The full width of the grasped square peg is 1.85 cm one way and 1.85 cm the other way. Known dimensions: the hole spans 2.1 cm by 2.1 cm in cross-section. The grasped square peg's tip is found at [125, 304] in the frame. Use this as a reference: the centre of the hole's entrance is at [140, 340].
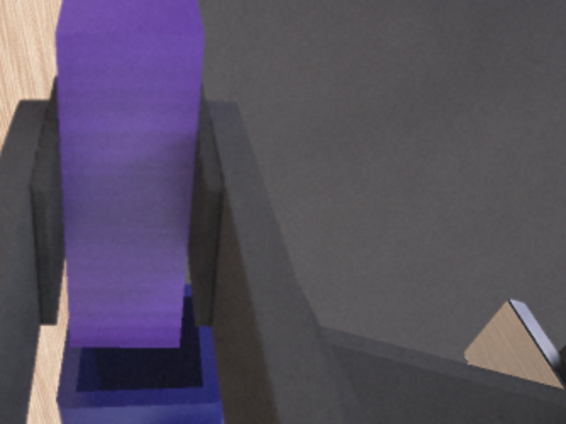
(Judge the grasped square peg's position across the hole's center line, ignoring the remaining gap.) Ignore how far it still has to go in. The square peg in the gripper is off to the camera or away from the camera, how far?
Away from the camera, 4.3 mm.
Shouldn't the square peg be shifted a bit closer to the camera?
Yes
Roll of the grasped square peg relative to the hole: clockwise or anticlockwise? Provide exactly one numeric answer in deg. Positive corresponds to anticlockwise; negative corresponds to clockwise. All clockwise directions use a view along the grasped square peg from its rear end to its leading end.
2
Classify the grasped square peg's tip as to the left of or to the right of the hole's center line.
left
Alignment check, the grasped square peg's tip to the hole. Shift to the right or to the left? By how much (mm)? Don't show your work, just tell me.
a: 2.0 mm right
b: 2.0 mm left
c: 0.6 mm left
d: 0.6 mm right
a
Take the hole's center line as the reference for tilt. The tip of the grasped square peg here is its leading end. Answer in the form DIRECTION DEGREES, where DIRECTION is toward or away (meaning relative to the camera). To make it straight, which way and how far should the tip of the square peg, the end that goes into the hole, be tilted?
toward 5
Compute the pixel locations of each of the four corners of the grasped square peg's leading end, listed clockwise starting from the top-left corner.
[77, 266], [173, 267], [179, 347], [69, 346]
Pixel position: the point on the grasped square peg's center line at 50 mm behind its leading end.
[129, 59]
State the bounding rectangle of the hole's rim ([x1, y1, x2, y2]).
[75, 295, 203, 392]
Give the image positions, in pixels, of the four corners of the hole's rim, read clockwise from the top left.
[87, 300], [196, 295], [203, 387], [75, 392]
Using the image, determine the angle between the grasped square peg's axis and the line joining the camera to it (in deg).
42°
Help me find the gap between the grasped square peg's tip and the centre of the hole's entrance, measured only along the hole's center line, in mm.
4.7 mm
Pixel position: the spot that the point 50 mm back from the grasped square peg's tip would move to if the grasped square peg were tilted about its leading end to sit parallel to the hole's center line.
[92, 48]
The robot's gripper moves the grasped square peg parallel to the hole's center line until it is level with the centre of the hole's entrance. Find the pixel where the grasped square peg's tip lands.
[127, 323]
